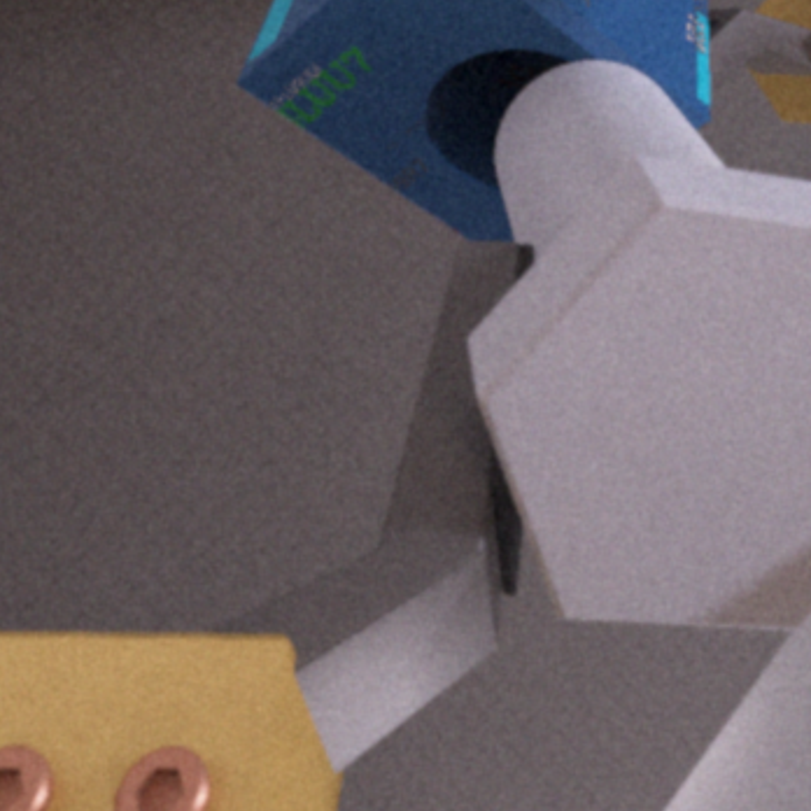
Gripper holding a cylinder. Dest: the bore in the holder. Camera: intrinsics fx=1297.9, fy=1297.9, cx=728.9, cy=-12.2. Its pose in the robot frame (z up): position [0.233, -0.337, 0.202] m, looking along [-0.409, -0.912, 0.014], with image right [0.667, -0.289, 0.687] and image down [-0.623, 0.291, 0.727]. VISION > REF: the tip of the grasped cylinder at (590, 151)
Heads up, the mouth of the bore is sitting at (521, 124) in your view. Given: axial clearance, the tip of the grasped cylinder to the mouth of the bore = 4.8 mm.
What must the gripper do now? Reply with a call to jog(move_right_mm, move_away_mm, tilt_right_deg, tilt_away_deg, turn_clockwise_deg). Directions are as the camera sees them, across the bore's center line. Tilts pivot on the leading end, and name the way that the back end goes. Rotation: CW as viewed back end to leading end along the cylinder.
jog(-7.8, 1.4, -9, 26, 0)
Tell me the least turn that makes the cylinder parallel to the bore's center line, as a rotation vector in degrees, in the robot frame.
[5, -11, 24]
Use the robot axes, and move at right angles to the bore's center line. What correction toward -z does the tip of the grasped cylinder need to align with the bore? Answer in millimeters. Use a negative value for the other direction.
+5.3
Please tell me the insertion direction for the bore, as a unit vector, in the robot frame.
[0.00, -0.91, -0.42]
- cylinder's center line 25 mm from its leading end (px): (633, 234)
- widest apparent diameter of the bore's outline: 193 px
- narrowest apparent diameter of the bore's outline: 144 px
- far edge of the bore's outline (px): (514, 193)
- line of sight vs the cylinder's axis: 20°
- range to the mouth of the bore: 14.7 cm
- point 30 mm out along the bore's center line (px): (488, 337)
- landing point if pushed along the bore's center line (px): (592, 122)
